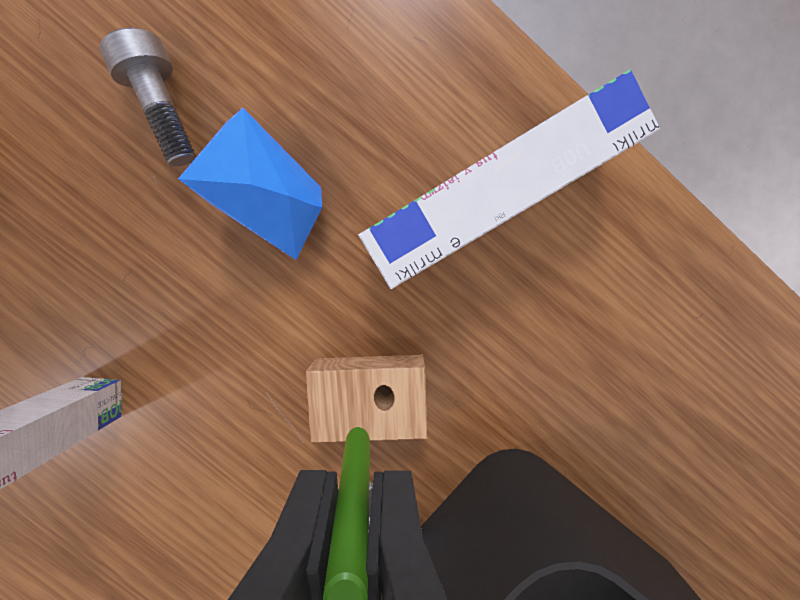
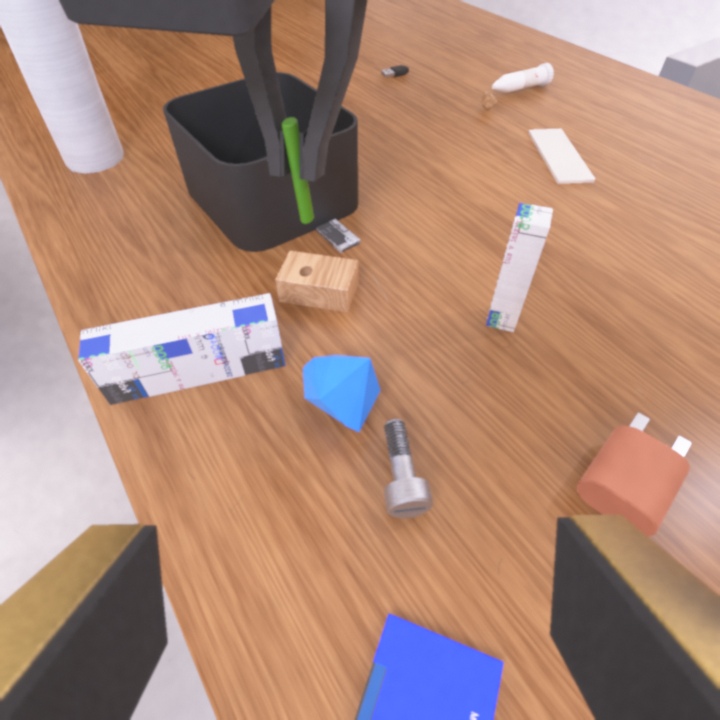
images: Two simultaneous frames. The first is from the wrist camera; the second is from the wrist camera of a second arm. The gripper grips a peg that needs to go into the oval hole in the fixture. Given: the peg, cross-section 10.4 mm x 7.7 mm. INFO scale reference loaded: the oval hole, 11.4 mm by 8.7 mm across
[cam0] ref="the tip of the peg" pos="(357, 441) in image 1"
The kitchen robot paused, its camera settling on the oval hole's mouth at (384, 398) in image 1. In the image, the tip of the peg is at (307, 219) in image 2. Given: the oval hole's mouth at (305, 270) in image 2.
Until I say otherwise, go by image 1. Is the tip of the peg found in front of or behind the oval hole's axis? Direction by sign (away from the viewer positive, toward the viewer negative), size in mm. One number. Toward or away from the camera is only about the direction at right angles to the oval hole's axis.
-1.4
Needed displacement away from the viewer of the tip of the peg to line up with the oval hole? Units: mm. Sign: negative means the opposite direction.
1.4
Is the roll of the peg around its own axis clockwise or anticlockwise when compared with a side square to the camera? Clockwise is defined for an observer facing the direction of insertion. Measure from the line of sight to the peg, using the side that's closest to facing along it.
Anticlockwise
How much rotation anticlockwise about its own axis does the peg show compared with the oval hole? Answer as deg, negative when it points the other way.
-2
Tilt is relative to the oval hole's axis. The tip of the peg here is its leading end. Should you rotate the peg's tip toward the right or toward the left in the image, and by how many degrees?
Toward the right, 4°
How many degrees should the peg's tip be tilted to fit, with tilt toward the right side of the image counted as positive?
4°
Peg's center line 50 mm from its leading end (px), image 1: (348, 562)
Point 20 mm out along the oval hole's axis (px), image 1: (381, 418)
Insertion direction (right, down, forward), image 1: [0.01, -0.13, 0.99]
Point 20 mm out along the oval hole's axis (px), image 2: (303, 247)
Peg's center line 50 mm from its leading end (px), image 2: (292, 138)
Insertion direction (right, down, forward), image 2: [0.01, 0.63, 0.77]
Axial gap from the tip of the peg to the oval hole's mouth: 43.8 mm
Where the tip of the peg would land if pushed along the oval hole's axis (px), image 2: (313, 274)
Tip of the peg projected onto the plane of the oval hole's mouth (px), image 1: (369, 392)
